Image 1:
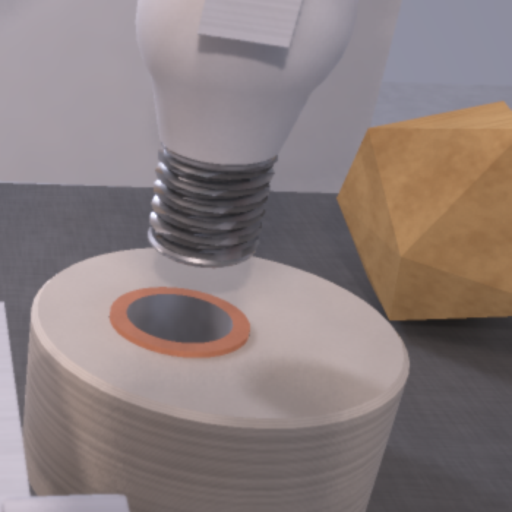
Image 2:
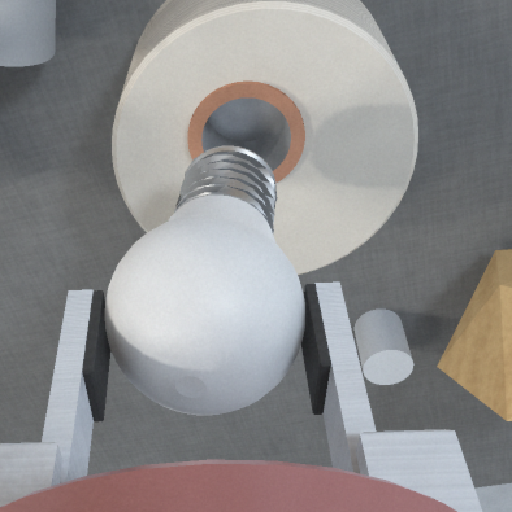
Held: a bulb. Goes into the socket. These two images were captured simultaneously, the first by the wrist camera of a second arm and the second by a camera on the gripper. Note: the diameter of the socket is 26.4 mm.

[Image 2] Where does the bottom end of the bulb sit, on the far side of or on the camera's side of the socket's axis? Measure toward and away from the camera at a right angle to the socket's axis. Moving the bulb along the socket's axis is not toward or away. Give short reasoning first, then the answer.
Image 2: leading end at [230, 186], socket at [246, 140]
Image 1: leading end at [200, 242], socket at [179, 317]
Let g be the gap along the axis, d the offset away from image 2's camera, and s the offset to the right in image 2
s ≈ -4.7 mm
In image 2 it looks 12.0 mm out along the axis: 0.44 g + 0.9 d + 0.02 s = 12.0
In image 1 it looks 18.4 mm out along the axis: 0.89 g + 0.01 d + 0.46 s = 18.4
Solving: g = 23.1 mm, d = 2.2 mm
=> far side
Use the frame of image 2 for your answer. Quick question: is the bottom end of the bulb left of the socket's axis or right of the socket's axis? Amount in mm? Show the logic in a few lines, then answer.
Leading end at [230, 186], socket at [246, 140]
Gap along the axis ≈ 23.1 mm
Pushed straight in, it lands at [230, 147]
Its miss has a component of 15.8 px left
Scale that way ≈ 3.37 px/mm
Offset = 15.8 / 3.37 = 4.7 mm
=> left, 4.7 mm
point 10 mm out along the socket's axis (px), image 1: [184, 282]
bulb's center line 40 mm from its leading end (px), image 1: [230, 78]
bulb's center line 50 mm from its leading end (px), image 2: [207, 304]
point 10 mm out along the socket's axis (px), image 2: [246, 156]
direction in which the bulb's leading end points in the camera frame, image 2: [0.13, -0.64, 0.76]
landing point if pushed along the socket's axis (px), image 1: [186, 327]
